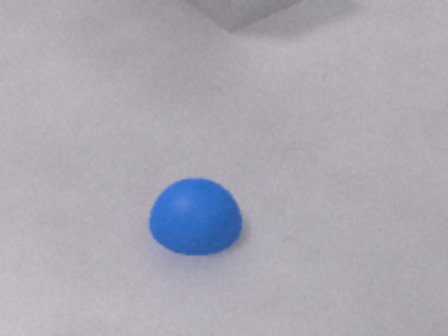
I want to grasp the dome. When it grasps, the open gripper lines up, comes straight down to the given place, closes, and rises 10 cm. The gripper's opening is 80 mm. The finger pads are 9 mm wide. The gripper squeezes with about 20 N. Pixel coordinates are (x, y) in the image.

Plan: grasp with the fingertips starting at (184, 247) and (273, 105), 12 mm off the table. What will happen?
It slips out of the fingers as they lift.
